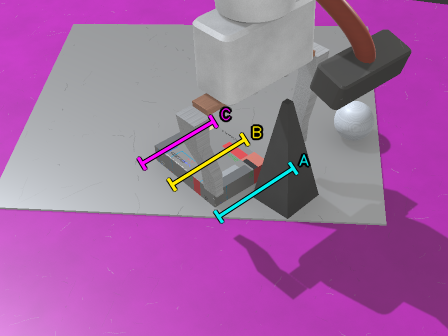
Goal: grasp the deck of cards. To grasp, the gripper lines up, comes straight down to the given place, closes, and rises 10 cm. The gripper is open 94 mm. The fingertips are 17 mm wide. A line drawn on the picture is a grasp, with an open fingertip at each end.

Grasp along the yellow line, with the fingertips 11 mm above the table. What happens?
It's held firmly, and lifts cleanly.
